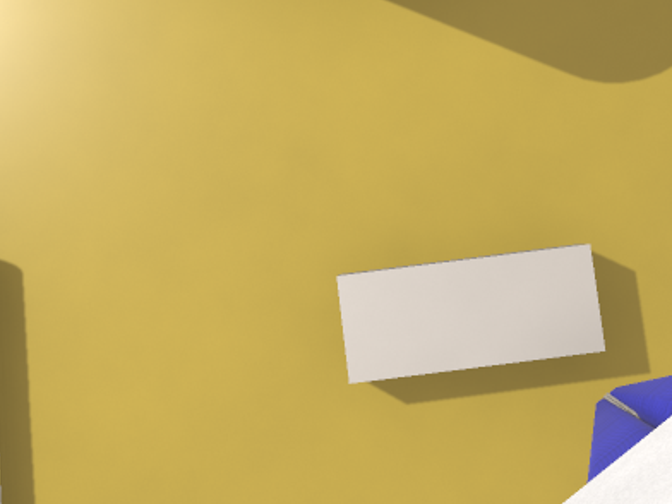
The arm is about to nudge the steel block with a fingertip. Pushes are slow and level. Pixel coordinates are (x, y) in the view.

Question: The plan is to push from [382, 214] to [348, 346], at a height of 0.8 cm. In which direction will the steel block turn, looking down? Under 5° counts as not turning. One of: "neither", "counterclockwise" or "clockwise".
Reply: counterclockwise
